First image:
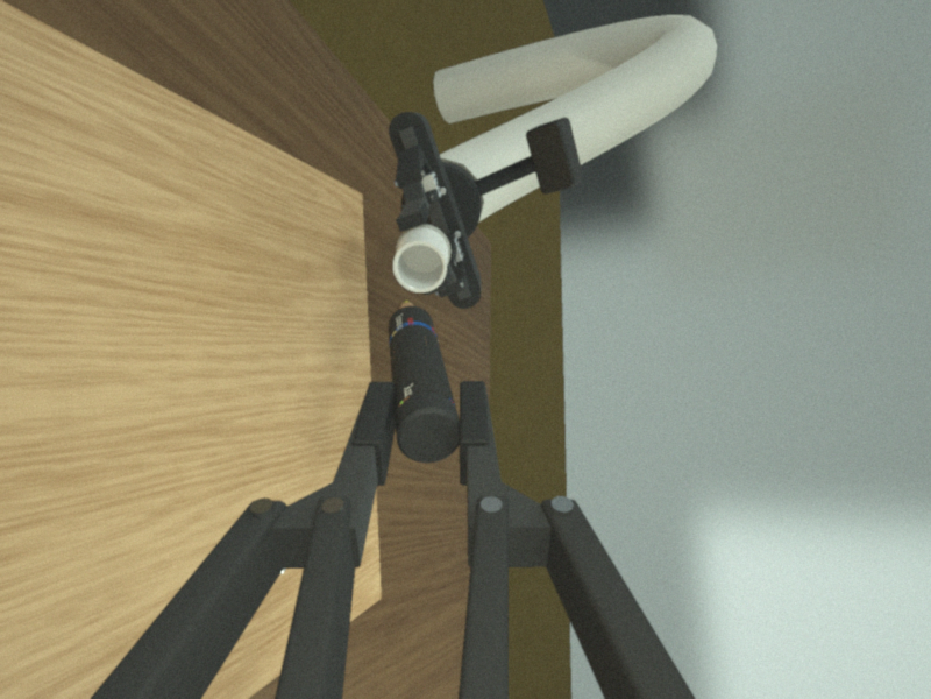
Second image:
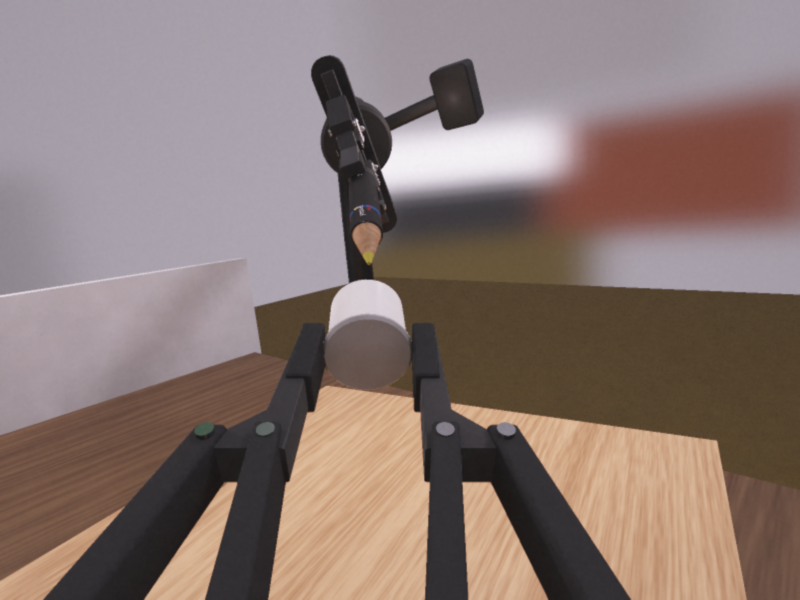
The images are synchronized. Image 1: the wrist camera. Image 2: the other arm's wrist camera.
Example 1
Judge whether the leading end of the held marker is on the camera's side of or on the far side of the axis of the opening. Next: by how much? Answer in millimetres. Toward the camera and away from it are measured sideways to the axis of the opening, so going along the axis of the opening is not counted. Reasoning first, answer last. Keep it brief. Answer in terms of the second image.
The second image: leading end at (369, 263), opening at (366, 311)
The first image: leading end at (406, 302), opening at (420, 267)
Let g be the gap along the axis, d the offset away from the second image's camera, and s the offset to the right in the second image
s ≈ 1.7 mm
In the second image it looks 23.7 mm out along the axis: 0.5 g - 0.86 d + 0.01 s = 23.7
In the first image it looks 16.1 mm out along the axis: 0.33 g + 0.51 d - 0.79 s = 16.1
Solving: g = 50.3 mm, d = 1.7 mm
Answer: 1.7 mm to the far side
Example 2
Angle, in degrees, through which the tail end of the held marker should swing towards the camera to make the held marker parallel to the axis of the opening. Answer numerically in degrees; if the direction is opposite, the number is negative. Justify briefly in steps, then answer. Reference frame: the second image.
Leading end at (369, 263)
50 mm back along its center line: (365, 215)
If it were straight, that would be at (367, 228)
The difference has a component of 12.6 px towards the camera
At about 1.64 px/mm, that's 12.6 / 1.64 = 7.7 mm
Its tail end leans asin(7.7 / 50) = 9° that way, so its leading end points away from the camera
Answer: -9
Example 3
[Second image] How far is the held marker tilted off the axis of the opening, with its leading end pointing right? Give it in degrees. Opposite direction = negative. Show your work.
Leading end at (369, 263)
50 mm back along its center line: (365, 215)
If it were straight, that would be at (367, 228)
The difference has a component of 2.1 px left
At about 1.72 px/mm, that's 2.1 / 1.72 = 1.2 mm
Its tail end leans asin(1.2 / 50) = 1° that way, so its leading end points right
Answer: +1
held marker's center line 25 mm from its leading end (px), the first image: (410, 324)
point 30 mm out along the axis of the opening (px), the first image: (415, 287)
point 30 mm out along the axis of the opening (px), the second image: (366, 278)
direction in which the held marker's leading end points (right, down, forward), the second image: [0.10, 0.61, -0.79]
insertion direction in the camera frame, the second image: [0.07, 0.48, -0.87]
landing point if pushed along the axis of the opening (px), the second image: (371, 315)
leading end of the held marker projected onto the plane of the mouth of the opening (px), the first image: (415, 265)
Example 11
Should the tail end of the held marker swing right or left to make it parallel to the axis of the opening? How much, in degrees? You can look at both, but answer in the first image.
8 deg left
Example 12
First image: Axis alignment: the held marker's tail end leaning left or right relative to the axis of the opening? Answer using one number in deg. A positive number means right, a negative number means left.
+8
